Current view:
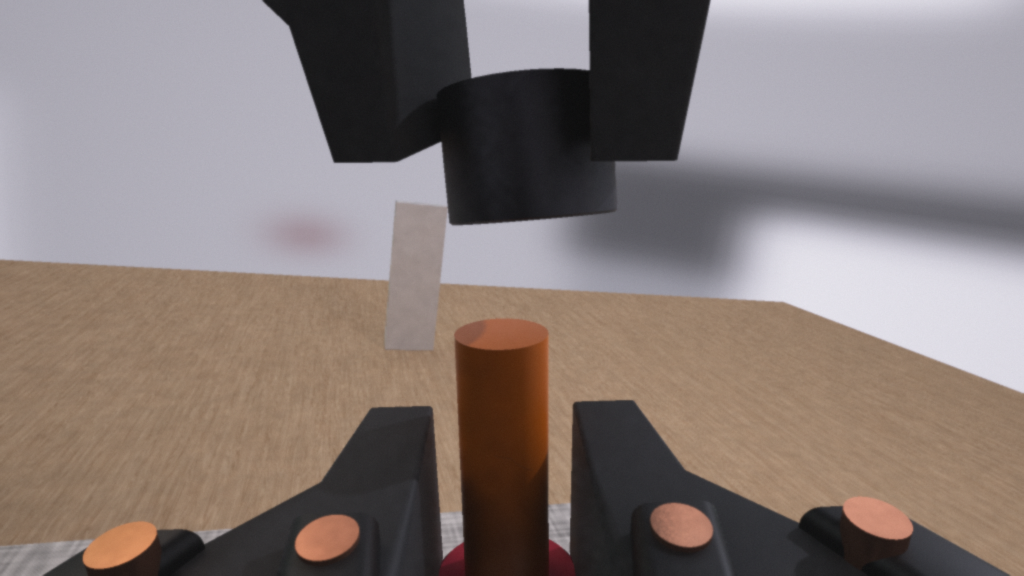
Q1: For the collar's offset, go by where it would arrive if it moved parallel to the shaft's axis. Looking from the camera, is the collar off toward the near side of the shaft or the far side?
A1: Far side
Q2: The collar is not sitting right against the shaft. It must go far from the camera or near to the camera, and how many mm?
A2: Near to the camera, by 7.6 mm.
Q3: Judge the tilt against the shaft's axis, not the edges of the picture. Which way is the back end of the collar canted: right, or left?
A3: It's canted left.
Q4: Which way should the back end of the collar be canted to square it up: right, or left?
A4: It should be canted right.
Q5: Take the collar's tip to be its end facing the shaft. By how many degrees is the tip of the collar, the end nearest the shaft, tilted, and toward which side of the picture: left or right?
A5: 4° to the right
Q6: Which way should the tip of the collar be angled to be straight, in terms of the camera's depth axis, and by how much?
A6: Away from the camera, 6°
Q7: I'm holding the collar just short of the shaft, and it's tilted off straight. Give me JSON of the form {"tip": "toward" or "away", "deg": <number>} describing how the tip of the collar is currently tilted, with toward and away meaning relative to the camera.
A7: {"tip": "toward", "deg": 6}
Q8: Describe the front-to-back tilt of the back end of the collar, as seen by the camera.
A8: Leaning away from the camera
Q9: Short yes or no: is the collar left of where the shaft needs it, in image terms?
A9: No
